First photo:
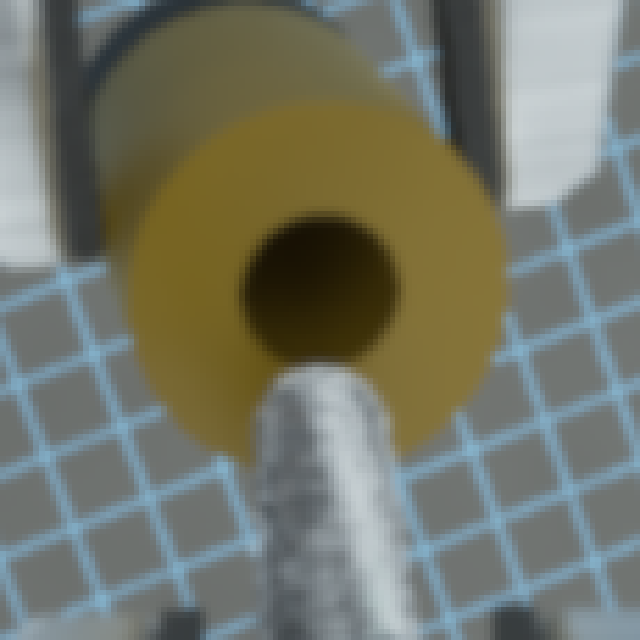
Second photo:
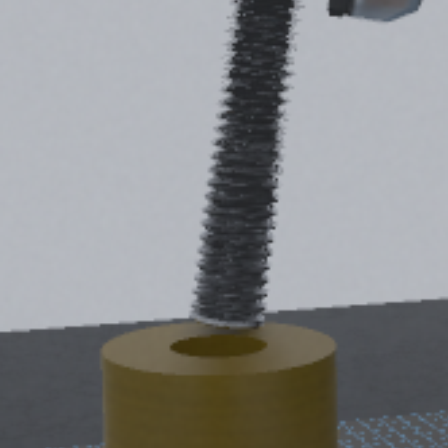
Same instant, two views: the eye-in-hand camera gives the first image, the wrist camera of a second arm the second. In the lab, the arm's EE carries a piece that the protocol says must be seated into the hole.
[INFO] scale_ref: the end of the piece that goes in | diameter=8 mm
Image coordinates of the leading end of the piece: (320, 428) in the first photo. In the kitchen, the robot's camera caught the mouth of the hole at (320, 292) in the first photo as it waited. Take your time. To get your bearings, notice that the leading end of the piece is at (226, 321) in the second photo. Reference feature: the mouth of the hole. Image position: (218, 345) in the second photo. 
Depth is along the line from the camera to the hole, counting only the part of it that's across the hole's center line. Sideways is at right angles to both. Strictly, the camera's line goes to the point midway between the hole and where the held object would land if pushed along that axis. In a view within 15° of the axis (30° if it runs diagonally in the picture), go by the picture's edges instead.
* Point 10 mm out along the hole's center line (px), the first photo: (352, 344)
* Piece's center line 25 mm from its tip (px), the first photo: (334, 611)
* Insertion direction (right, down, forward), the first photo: [-0.13, -0.12, 0.98]
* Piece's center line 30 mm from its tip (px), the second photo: (262, 31)
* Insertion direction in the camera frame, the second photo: [0.03, 1.00, 0.06]
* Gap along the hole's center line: 0.6 mm
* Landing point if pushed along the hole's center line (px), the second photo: (226, 327)
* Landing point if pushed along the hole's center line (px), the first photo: (319, 425)

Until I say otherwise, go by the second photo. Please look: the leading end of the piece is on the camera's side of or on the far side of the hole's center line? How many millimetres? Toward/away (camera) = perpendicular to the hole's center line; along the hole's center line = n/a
Far side, 8.0 mm

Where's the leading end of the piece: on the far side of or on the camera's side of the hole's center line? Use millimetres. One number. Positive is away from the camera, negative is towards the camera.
8.0

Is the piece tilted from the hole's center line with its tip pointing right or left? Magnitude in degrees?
Left, 9°

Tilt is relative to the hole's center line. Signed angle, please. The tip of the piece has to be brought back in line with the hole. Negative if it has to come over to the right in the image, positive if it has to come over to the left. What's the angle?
-9°

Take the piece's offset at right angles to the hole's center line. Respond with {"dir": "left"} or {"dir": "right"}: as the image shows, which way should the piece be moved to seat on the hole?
{"dir": "left"}
